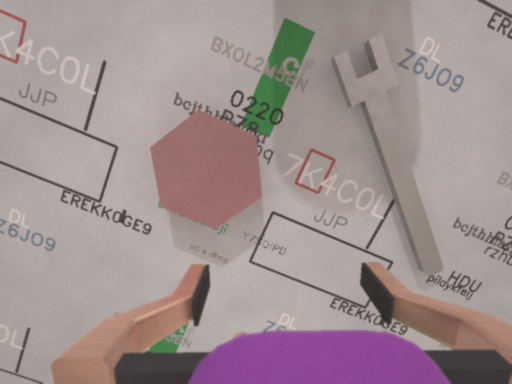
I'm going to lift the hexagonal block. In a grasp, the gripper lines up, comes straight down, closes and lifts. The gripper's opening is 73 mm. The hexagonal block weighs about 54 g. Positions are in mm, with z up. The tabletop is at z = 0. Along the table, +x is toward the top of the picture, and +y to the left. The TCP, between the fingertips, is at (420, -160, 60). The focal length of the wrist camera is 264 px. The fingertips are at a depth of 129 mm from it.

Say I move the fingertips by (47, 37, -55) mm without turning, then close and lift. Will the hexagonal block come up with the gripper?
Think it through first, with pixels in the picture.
Open fingertips: (165, 165) and (277, 163)
Their height above the table: 5 mm
Way in: a finger hits the hexagonal block at (155, 158).
Answer: No

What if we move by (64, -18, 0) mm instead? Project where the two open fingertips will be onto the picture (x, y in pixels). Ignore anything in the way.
(245, 141) and (414, 139)

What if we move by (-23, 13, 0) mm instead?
(185, 316) and (329, 314)

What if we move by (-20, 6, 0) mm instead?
(200, 310) and (345, 309)

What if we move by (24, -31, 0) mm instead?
(273, 228) and (430, 226)
